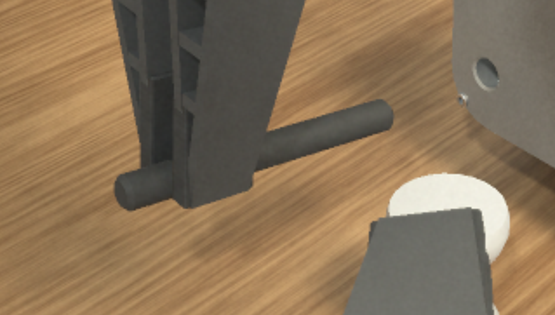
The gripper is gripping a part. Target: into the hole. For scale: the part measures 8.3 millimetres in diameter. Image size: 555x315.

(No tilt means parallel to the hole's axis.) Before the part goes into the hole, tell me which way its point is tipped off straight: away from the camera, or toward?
Away

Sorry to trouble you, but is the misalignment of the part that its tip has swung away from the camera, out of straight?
Yes

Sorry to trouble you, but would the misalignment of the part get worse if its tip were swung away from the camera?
Yes

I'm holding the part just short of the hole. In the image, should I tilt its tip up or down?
Up

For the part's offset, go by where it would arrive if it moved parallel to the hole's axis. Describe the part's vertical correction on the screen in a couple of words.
Move it down

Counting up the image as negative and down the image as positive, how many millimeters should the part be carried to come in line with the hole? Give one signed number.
+2 mm

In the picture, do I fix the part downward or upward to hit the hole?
Fix it downward in the picture.

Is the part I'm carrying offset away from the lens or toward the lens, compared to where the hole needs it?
It's offset away from the lens.

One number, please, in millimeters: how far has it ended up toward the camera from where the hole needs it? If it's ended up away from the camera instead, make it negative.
-2 mm
